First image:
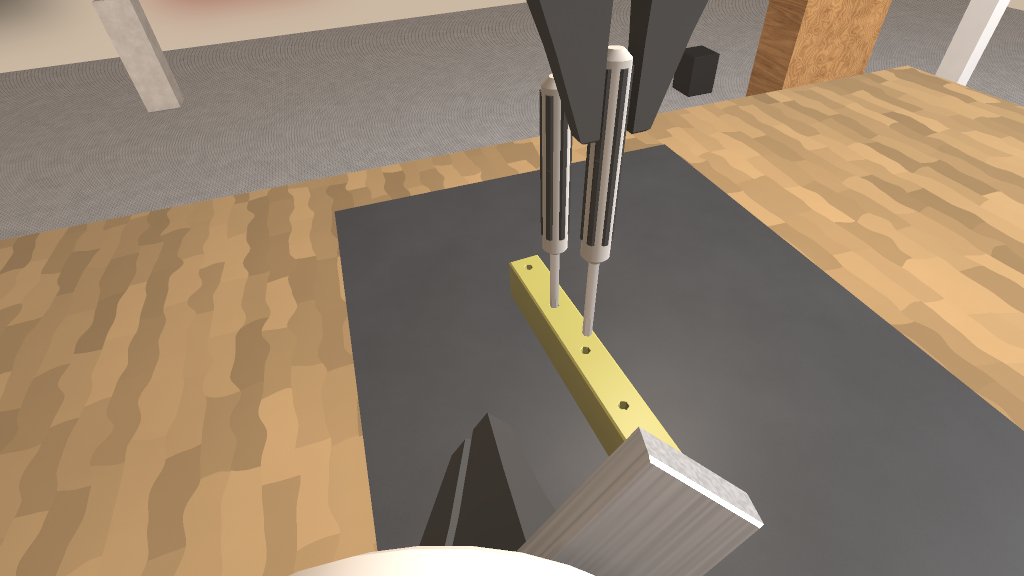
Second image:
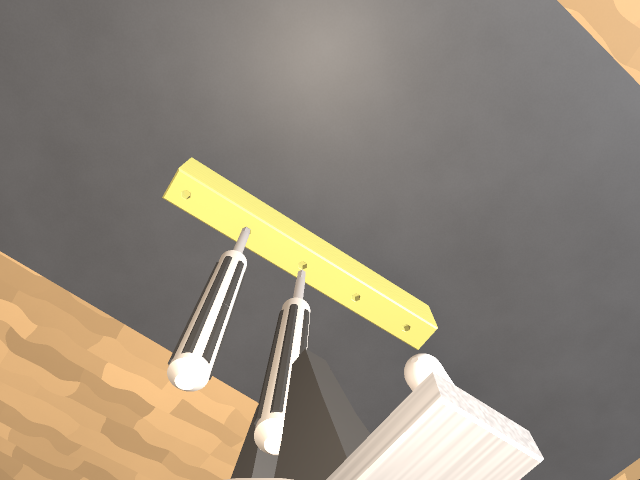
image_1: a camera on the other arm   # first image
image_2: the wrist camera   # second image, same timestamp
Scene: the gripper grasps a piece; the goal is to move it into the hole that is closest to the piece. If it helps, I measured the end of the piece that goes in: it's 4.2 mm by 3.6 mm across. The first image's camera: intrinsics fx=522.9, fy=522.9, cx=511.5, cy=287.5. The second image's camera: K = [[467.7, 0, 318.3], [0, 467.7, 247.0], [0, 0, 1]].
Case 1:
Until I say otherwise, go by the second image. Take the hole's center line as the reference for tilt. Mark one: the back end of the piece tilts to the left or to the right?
left
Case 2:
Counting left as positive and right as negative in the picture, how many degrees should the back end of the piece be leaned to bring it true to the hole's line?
-2°
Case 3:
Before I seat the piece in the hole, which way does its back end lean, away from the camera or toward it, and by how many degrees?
Toward the camera, by 5 degrees.
